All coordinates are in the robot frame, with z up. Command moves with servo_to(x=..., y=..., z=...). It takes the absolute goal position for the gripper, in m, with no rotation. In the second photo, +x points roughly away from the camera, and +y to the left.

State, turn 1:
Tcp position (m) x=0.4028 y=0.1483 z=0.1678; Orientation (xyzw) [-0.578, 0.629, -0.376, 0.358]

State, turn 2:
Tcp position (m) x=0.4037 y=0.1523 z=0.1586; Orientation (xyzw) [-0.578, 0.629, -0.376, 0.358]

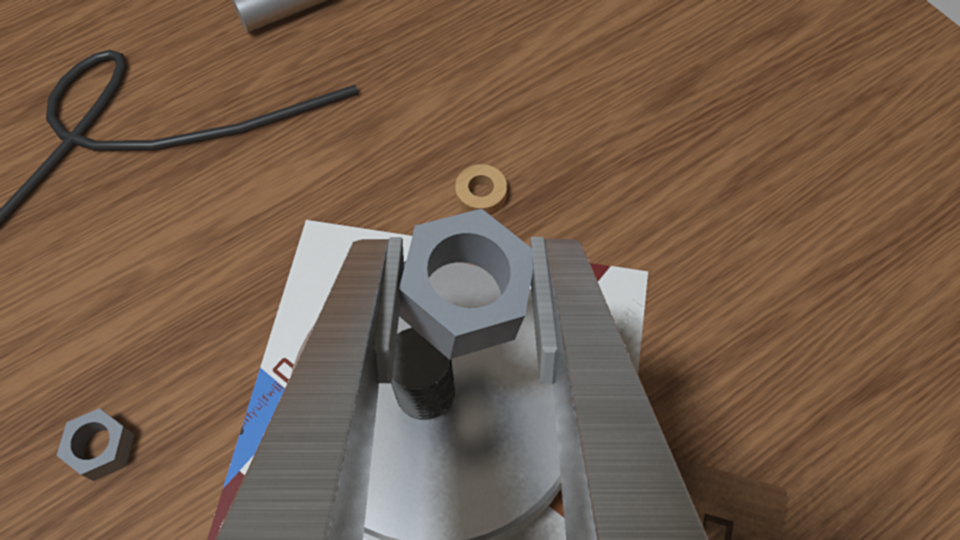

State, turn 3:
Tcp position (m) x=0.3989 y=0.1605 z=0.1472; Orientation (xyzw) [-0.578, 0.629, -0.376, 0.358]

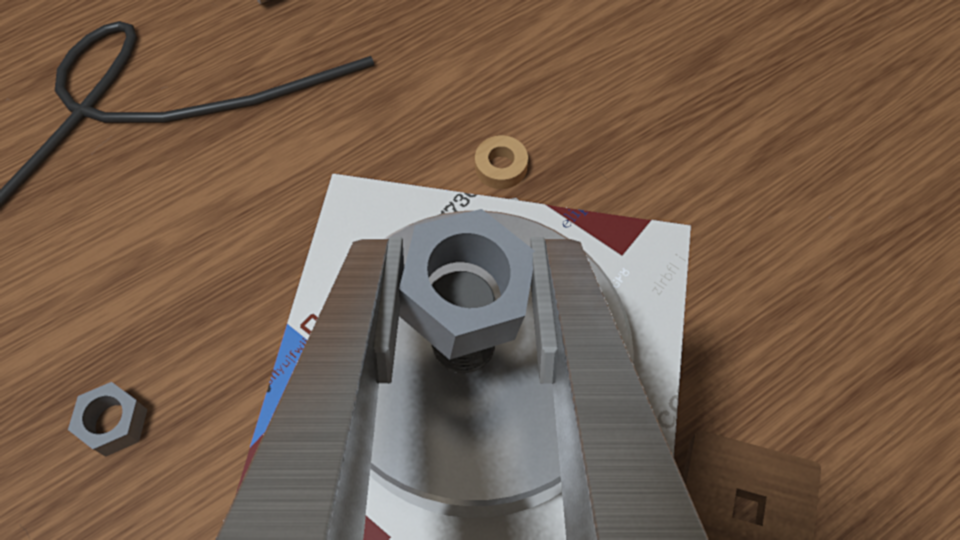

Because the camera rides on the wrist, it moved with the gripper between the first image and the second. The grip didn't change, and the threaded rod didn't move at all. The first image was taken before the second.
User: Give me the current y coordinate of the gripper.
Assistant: 0.1605 m
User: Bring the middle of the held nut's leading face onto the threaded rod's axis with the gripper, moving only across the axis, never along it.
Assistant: servo_to(x=0.3989, y=0.1609, z=0.1472)
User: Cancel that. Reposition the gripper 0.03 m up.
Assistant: servo_to(x=0.3989, y=0.1605, z=0.1772)
